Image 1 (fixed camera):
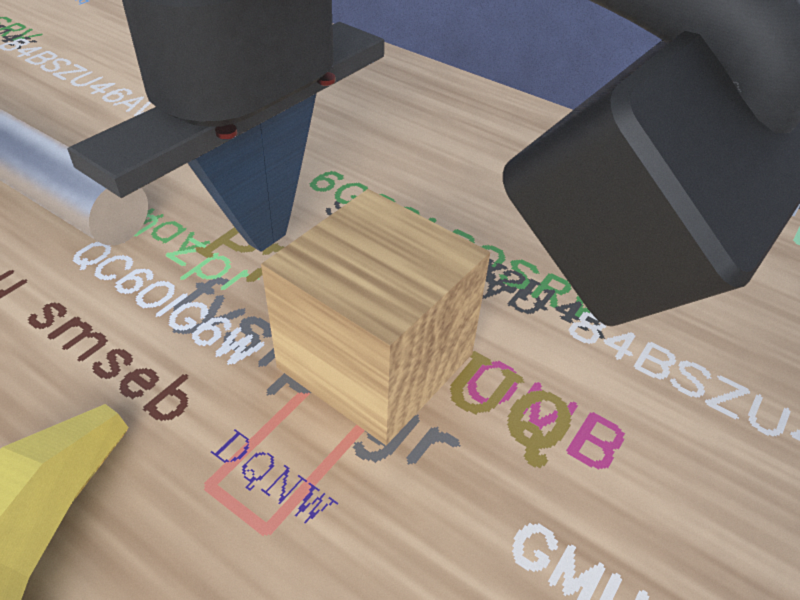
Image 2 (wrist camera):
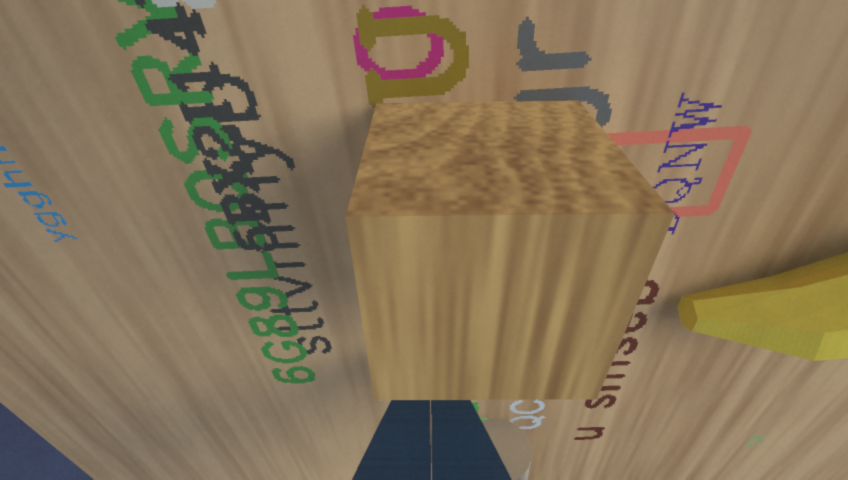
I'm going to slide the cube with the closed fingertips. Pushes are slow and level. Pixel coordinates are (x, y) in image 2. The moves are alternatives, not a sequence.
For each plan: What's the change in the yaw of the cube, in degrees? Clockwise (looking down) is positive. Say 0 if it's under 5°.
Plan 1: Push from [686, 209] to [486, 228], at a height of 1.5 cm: 0
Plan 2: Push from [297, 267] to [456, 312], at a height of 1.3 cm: -48
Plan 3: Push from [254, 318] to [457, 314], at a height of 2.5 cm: -33
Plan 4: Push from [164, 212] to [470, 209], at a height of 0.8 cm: 0
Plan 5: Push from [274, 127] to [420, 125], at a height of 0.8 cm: 38
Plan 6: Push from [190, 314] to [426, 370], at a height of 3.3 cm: -29
